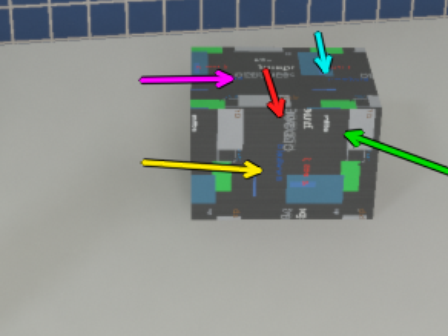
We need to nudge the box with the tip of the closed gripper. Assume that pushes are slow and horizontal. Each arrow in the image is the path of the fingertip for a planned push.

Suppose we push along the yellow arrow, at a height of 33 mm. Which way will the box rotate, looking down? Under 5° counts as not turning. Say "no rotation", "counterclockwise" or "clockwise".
counterclockwise

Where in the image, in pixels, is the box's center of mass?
(280, 131)

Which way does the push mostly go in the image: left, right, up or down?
right

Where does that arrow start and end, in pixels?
From (144, 162) to (258, 170)
